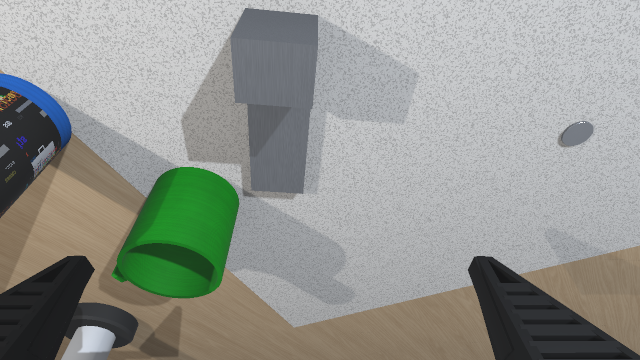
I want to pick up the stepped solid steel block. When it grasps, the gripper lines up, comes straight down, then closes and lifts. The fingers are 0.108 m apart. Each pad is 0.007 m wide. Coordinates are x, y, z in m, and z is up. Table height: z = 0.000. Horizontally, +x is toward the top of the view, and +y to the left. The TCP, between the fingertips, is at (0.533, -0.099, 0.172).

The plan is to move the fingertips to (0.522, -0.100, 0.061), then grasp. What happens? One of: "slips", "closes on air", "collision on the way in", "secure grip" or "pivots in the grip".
closes on air

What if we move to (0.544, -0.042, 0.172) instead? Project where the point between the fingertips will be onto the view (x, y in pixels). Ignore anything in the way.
(62, 239)

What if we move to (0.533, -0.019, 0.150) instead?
(47, 206)

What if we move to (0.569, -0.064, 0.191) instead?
(62, 232)

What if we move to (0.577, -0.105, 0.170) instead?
(297, 131)
